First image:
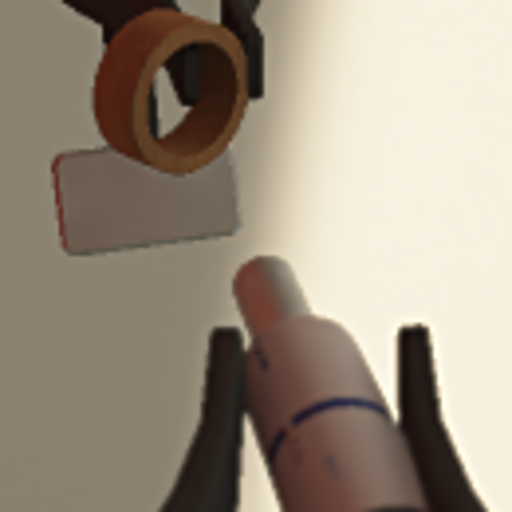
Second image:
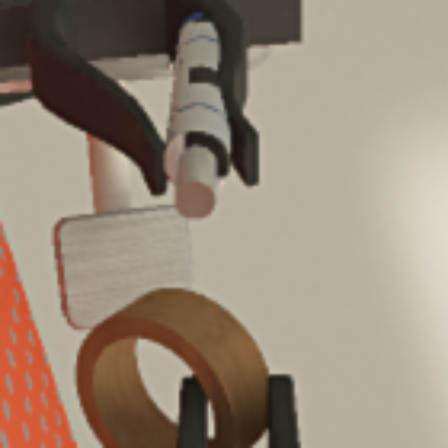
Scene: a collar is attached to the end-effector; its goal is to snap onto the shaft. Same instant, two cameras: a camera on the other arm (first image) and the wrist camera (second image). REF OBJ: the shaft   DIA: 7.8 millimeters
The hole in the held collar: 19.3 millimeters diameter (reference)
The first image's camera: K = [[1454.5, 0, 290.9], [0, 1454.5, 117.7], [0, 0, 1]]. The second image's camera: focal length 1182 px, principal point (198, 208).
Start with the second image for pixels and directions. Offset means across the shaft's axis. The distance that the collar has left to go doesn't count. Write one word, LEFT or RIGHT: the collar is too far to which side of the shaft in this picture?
RIGHT
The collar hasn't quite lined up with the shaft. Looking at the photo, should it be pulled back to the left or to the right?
It should be pulled back to the left.
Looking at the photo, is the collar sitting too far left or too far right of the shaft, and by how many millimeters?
Too far right, 1.2 mm
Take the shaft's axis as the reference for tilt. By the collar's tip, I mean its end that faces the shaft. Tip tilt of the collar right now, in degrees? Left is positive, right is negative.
-32°
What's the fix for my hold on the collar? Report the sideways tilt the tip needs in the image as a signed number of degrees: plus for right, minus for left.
-32°
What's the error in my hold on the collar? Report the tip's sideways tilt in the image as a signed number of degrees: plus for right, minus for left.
32°
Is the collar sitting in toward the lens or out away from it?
in
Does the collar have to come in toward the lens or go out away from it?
out
